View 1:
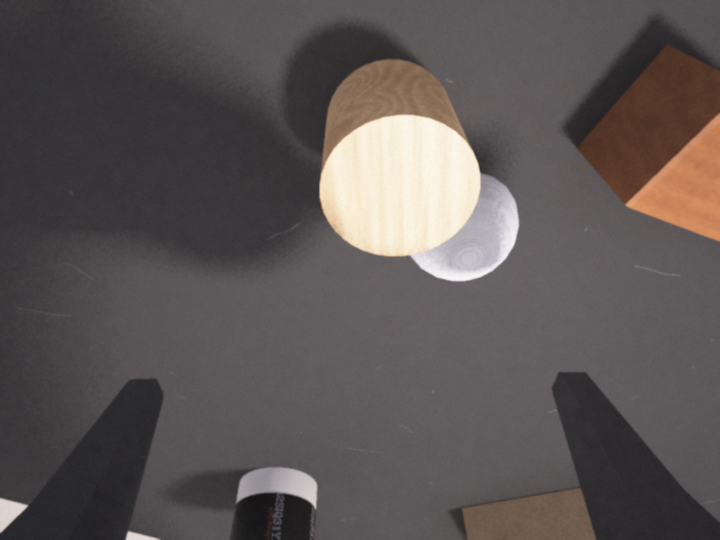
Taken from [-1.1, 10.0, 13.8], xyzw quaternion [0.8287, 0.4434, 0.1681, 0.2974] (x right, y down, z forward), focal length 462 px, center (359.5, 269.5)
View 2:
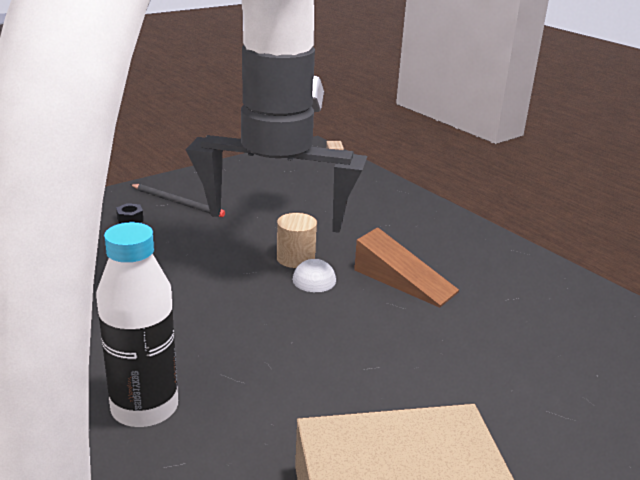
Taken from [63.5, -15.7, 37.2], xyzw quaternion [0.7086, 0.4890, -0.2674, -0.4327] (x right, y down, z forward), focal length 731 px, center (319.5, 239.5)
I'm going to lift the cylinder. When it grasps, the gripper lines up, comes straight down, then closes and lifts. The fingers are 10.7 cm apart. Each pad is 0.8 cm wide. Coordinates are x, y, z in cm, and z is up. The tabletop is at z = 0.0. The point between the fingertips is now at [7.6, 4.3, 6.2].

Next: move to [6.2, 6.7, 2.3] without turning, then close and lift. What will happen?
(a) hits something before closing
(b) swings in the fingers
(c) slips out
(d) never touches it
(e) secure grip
c

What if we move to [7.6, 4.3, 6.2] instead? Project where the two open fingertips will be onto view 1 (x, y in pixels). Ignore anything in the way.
[160, 385] and [554, 378]
